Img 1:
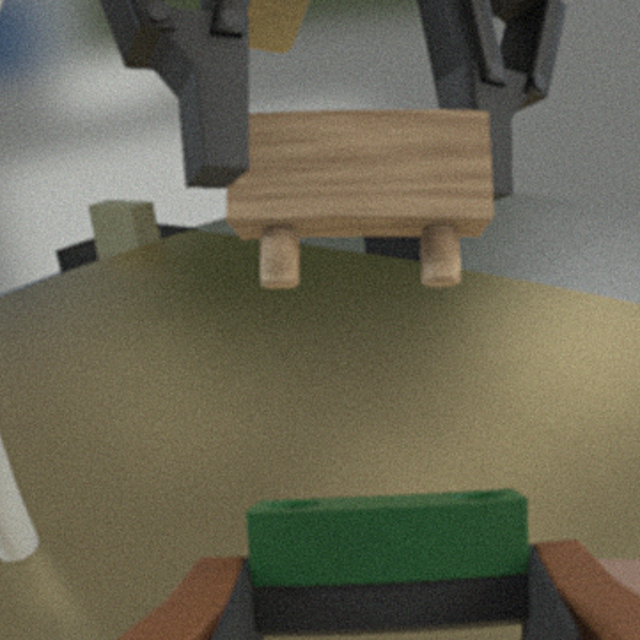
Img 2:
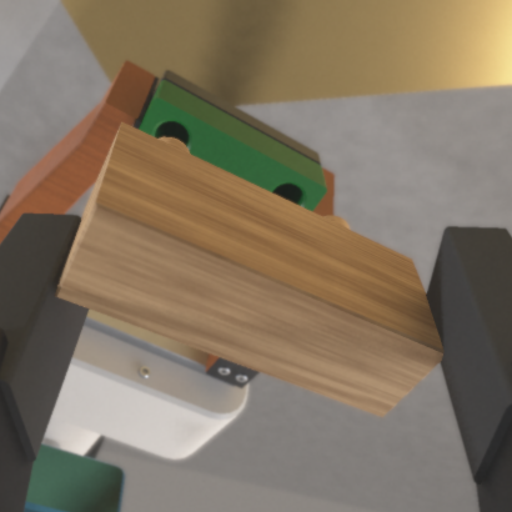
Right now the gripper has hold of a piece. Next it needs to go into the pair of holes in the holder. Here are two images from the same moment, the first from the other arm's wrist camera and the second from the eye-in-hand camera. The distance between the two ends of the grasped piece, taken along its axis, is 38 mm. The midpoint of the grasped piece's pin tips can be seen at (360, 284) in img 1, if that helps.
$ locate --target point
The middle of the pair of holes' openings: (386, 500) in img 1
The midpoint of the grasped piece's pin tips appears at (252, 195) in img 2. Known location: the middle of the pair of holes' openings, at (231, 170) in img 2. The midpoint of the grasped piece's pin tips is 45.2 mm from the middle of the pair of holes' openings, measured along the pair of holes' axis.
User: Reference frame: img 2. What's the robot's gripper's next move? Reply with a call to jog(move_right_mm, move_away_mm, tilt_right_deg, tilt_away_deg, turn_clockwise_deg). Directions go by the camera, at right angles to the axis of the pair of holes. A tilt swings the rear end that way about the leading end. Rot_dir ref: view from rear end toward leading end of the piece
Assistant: jog(-4.8, 16.1, -1, -2, 1)
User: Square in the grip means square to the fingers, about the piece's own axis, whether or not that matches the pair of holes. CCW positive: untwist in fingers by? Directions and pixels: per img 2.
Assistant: +28°
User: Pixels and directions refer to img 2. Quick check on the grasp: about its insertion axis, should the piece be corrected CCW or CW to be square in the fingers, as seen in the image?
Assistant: CCW
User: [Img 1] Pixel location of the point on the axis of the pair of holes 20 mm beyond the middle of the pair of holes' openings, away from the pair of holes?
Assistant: (381, 397)
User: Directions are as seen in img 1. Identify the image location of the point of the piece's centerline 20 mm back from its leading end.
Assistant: (359, 197)
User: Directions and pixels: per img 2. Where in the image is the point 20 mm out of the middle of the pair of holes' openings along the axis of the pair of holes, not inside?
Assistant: (229, 206)
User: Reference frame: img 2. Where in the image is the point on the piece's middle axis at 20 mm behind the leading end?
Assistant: (255, 254)
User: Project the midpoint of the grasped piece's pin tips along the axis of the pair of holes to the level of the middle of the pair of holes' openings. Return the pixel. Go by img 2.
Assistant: (250, 112)
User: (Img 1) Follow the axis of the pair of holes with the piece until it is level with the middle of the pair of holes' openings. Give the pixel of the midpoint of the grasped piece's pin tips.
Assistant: (370, 490)
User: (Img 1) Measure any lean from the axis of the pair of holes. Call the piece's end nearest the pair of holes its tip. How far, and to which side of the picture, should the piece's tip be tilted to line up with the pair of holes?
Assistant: 2° to the right
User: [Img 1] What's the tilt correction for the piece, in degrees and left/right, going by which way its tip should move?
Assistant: 2° right
